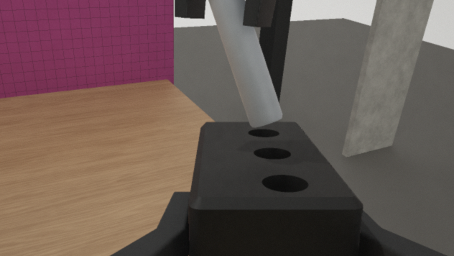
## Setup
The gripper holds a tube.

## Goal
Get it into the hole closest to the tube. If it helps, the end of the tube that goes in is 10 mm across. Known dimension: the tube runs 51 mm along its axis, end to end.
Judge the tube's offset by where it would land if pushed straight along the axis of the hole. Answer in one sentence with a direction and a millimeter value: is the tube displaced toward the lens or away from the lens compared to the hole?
It is displaced 6 mm toward the lens.

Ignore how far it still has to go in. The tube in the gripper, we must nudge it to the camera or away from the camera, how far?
Away from the camera, 6 mm.

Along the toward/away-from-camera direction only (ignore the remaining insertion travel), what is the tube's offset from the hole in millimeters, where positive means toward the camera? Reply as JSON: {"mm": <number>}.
{"mm": 6}

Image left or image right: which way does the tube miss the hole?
Image left

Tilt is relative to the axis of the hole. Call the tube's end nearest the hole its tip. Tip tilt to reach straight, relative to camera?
6.9° away from the camera.

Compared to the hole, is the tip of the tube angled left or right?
Right.

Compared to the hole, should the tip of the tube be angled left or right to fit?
Left.

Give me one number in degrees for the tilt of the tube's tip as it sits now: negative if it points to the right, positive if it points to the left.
-20.1°
